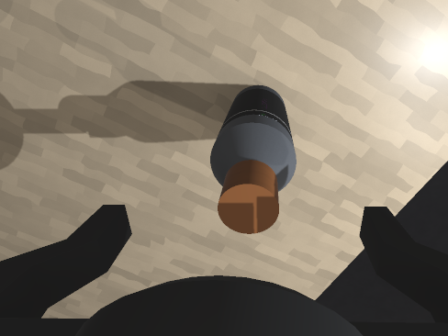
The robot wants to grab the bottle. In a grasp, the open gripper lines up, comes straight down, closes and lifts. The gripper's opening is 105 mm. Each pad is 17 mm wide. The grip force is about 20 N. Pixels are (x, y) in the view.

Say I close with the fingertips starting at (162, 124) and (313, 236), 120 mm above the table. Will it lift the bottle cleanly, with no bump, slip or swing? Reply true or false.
true
